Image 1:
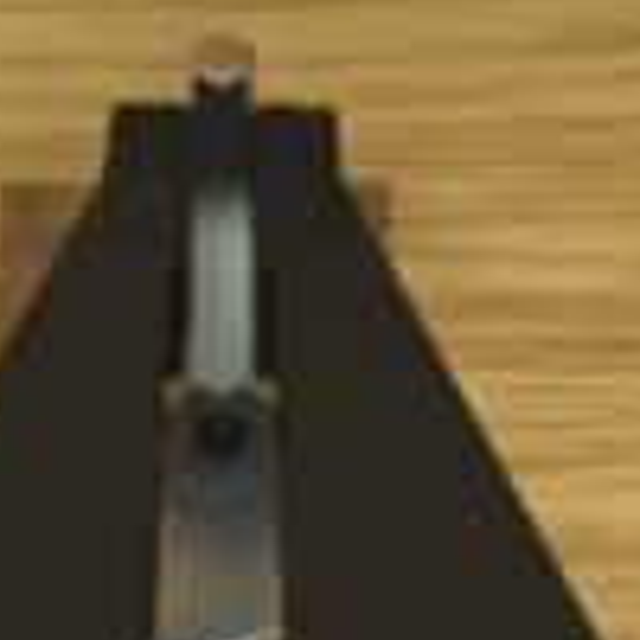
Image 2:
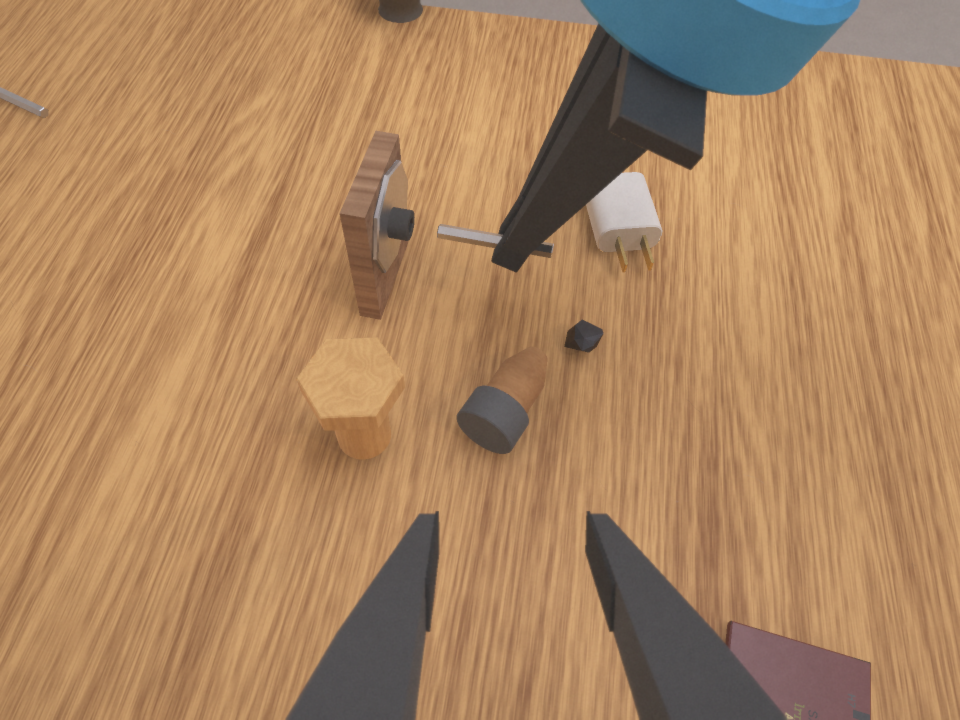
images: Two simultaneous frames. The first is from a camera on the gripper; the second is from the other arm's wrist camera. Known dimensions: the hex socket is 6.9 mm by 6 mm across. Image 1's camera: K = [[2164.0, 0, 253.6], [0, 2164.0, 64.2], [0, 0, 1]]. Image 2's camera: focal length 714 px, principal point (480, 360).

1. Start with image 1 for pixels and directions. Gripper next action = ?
It's lined up and straight, so slide it straight in.
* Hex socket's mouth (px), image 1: (220, 431)
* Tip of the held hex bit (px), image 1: (221, 369)
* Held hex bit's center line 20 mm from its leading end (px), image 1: (222, 254)
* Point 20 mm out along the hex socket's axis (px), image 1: (221, 325)
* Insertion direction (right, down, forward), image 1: [-0.02, 0.67, 0.75]
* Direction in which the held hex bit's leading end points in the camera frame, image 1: [-0.02, 0.67, 0.75]
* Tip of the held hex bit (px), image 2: (438, 230)
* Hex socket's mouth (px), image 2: (410, 225)
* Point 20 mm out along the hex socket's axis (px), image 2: (456, 234)
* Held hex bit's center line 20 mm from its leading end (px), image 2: (484, 238)
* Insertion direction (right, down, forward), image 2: [-0.98, -0.19, 0.09]
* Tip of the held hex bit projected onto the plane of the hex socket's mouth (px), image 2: (410, 225)
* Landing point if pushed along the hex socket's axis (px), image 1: (220, 431)
